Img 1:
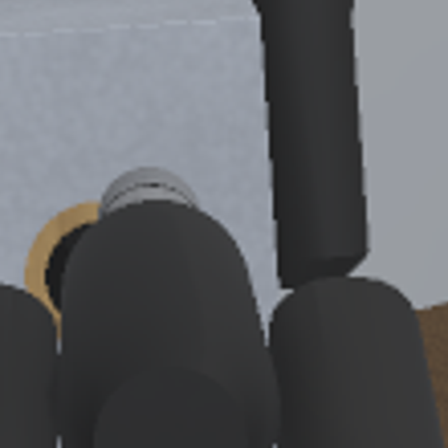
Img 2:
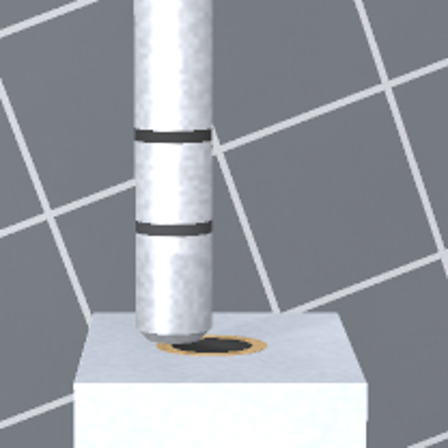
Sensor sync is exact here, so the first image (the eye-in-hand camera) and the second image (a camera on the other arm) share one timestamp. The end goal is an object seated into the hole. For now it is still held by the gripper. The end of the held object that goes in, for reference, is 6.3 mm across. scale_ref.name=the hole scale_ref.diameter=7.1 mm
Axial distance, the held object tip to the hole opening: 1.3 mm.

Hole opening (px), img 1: (101, 276)
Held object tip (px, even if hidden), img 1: (148, 215)
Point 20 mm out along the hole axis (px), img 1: (101, 331)
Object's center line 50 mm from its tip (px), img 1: (162, 359)
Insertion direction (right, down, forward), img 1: [0.00, -0.10, 1.00]
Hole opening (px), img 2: (211, 345)
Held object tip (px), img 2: (173, 338)
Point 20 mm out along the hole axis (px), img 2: (212, 109)
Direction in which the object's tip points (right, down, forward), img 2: [0.00, 0.97, 0.23]
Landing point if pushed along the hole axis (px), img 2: (173, 354)
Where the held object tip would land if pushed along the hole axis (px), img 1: (148, 212)
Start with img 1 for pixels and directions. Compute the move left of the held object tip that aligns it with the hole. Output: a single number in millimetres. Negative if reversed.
2.9
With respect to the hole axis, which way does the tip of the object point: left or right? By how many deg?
0°
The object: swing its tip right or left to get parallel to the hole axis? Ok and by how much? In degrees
0°
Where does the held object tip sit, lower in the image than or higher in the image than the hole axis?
Higher
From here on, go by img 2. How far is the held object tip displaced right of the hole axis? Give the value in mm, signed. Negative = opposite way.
-3.2
